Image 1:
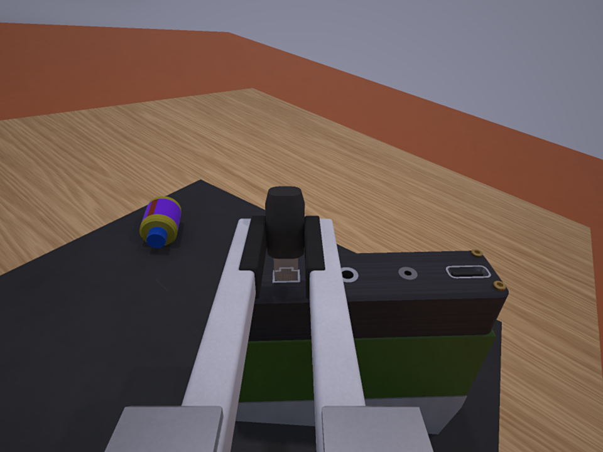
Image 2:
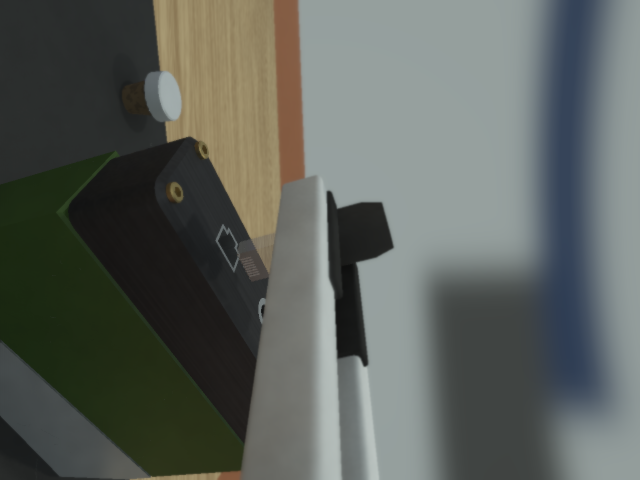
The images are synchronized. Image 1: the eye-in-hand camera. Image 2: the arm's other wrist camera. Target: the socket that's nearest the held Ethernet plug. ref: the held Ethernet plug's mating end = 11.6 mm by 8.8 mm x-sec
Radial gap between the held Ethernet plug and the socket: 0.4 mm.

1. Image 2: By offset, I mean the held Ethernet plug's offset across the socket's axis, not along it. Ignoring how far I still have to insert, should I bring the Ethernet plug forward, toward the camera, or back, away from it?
I should bring it back.
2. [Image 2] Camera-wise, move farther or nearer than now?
Farther
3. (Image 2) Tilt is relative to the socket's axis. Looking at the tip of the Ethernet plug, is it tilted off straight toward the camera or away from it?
Toward
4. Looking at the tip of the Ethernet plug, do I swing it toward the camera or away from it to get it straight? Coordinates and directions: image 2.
Away
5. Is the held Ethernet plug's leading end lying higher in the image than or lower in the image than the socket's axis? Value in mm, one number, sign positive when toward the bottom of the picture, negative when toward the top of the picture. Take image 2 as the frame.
5.6
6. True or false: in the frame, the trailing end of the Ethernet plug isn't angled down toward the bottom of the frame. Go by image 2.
True
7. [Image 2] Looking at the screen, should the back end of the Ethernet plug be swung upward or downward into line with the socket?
downward
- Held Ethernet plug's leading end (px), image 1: (286, 276)
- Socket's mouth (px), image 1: (286, 276)
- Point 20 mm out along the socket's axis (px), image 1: (285, 247)
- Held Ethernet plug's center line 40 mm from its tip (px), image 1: (285, 205)
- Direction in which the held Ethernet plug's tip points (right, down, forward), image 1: [0.00, 0.88, 0.48]
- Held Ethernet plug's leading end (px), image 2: (245, 262)
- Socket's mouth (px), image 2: (228, 248)
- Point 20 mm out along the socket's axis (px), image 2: (282, 236)
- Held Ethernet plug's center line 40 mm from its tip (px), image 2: (365, 230)
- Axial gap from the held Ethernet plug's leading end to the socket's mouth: 8.5 mm
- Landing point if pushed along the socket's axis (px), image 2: (221, 266)
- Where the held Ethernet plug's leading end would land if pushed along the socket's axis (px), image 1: (286, 288)
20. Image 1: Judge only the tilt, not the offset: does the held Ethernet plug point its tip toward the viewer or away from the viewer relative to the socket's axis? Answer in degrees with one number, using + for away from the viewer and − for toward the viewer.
-6
